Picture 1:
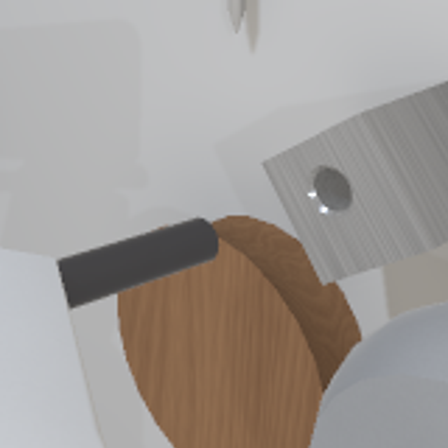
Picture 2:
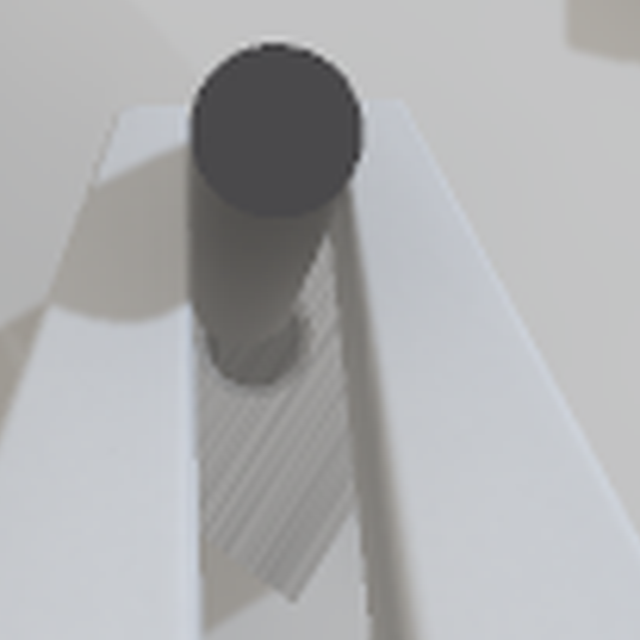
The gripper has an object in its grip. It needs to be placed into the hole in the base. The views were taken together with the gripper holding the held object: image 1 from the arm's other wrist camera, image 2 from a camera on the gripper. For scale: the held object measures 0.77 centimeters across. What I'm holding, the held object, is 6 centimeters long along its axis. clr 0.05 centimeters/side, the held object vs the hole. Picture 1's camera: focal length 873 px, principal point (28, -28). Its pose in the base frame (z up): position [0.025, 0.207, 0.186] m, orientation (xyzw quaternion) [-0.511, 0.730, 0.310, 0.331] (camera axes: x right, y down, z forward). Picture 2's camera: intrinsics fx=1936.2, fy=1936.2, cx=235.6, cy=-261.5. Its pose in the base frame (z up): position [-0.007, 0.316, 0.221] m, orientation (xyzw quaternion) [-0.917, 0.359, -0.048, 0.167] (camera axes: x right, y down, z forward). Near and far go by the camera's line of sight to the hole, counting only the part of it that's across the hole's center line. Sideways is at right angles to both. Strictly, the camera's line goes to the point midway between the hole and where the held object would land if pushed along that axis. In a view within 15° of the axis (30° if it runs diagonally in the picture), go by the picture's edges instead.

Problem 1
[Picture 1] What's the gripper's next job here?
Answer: Swing the object's tail end 4° down in the image, pivoting on its tip. Move the object 1 mm down in the image and 1 mm toward the camera. Then guide it straight in.
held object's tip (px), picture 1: (202, 239)
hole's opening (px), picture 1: (329, 191)
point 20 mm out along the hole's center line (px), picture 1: (266, 218)
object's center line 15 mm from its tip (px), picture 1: (140, 259)
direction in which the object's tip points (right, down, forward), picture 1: [0.81, -0.05, 0.58]
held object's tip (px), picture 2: (242, 290)
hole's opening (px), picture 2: (253, 336)
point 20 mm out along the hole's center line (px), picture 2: (248, 323)
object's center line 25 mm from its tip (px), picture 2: (253, 241)
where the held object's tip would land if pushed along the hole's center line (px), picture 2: (253, 320)
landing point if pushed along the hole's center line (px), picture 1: (324, 186)
